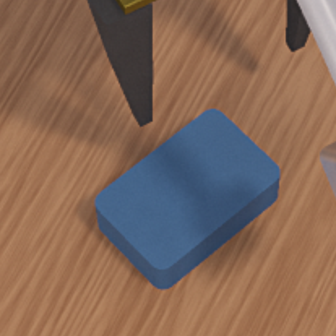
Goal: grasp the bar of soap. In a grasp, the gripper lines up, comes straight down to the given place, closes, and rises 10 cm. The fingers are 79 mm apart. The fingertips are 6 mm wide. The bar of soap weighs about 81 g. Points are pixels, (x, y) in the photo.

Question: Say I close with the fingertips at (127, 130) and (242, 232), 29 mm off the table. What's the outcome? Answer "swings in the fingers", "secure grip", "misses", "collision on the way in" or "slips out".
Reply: misses
